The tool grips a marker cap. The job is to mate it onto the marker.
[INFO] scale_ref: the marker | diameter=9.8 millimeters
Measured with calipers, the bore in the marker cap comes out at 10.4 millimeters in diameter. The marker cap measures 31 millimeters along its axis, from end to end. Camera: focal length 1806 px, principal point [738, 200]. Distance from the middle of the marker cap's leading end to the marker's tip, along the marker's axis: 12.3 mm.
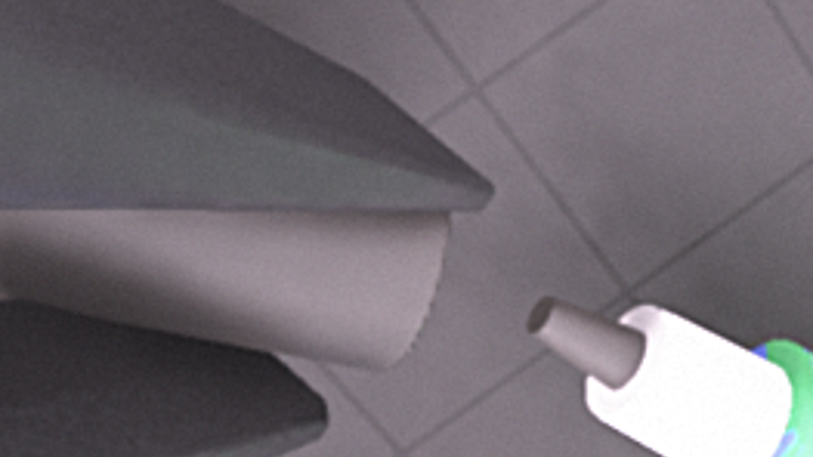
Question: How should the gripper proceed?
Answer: Tilt the marker cap's rear end 14° toward the top of the picture, pivoting on its leading end. Shift the marker cap 1.2 mm toward the top of the picture and 3.8 mm to the far side. Then guide it straight on.
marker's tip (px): [540, 314]
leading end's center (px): [404, 263]
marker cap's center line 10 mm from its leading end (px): [254, 229]
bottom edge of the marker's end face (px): [530, 333]
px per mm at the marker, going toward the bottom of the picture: 14.4
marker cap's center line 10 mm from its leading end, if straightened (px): [270, 193]
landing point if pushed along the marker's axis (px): [554, 342]
